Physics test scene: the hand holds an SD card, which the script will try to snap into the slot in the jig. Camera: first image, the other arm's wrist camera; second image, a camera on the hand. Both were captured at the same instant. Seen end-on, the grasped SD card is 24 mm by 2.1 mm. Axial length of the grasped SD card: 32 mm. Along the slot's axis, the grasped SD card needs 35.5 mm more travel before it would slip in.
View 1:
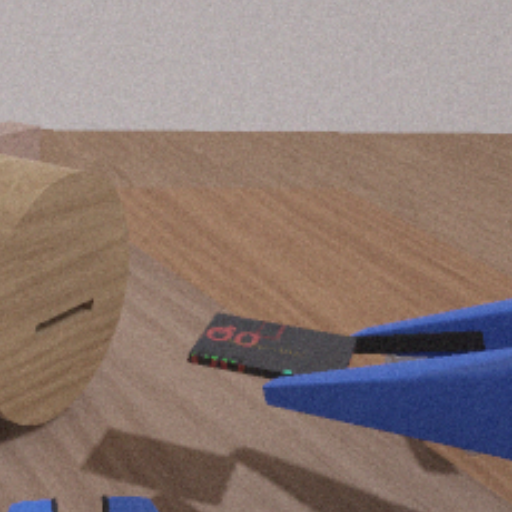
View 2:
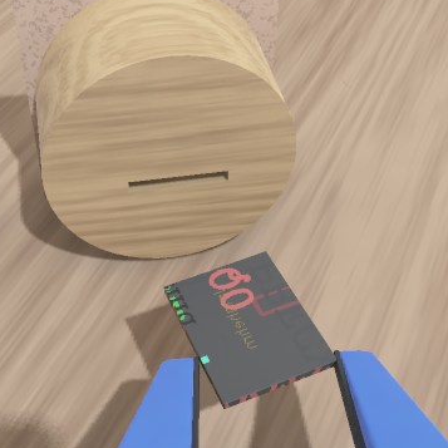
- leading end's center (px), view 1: (202, 336)
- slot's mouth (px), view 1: (65, 317)
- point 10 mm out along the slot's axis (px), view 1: (99, 328)
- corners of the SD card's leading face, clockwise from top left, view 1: (216, 312), (215, 320), (186, 362), (187, 353)
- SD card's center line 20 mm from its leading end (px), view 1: (291, 353)
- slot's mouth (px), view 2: (178, 181)
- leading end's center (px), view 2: (215, 271)
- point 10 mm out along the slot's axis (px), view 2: (185, 208)
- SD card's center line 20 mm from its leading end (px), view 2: (254, 338)
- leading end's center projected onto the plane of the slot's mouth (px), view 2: (186, 167)
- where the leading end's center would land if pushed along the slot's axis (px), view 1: (71, 299)
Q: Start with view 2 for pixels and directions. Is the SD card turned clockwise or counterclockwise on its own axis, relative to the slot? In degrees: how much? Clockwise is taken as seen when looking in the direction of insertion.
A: 4 degrees counterclockwise
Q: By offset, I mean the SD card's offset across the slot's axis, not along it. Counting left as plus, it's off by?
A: -3 mm
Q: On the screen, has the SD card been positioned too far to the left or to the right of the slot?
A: It has been positioned too far to the right.
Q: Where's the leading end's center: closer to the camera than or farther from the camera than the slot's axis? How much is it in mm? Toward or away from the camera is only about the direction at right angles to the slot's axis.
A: 4 mm closer
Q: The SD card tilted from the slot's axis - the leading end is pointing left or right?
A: left
